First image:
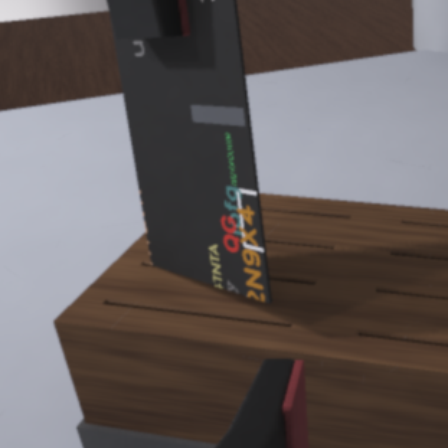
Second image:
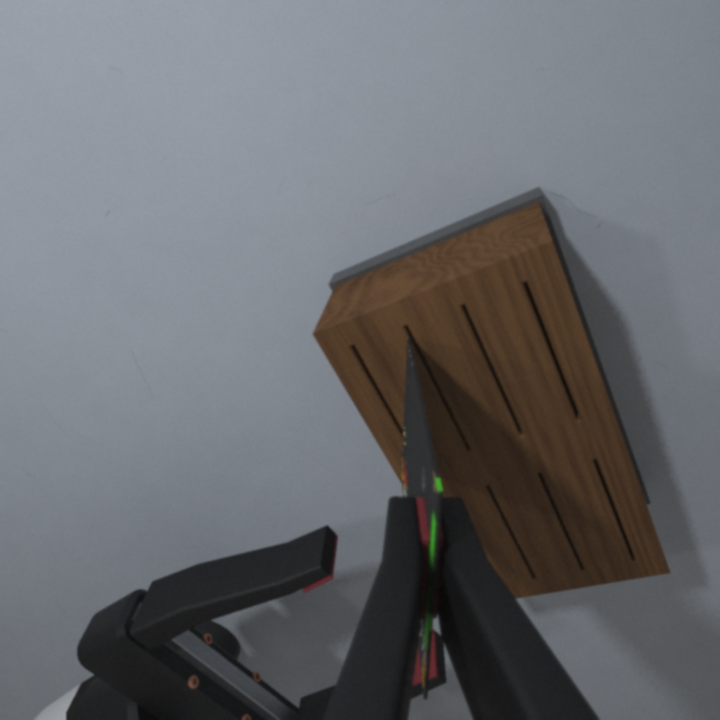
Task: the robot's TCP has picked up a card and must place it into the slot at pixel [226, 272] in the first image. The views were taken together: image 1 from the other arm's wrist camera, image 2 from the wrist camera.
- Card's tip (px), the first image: x=206, y=282
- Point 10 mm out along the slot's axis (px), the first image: x=222, y=244
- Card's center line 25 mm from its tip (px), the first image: x=194, y=195
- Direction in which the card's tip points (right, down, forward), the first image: [0.06, 0.96, 0.26]
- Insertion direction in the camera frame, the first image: [0.01, 0.88, 0.47]
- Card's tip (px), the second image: x=405, y=411
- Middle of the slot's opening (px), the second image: x=439, y=392
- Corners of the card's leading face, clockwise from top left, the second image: x=406, y=340, x=409, y=340, x=404, y=475, x=401, y=475
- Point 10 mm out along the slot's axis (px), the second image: x=437, y=409
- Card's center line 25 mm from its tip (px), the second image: x=410, y=449
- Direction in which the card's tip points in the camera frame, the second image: [0.01, -0.37, 0.93]
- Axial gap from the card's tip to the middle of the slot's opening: 4.9 mm
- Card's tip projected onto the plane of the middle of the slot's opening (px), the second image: x=406, y=402
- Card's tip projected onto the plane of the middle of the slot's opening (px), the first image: x=209, y=297
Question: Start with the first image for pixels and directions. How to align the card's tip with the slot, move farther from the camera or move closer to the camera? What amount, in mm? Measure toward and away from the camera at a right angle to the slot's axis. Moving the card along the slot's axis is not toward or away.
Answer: 10.7 mm farther
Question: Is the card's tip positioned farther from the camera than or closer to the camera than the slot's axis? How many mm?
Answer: 10.7 mm closer
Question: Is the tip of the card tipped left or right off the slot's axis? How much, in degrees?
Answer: 2° left
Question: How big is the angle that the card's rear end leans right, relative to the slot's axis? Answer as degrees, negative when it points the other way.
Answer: +2
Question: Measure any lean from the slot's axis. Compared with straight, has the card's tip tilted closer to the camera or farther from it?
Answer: Closer to the camera.
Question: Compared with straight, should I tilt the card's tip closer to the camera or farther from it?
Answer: Farther from the camera.
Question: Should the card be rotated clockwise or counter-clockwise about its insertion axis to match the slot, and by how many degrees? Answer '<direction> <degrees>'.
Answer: counter-clockwise 27
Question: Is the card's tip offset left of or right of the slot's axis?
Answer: Left
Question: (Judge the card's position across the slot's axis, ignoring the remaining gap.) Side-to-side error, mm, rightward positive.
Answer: -5.9 mm
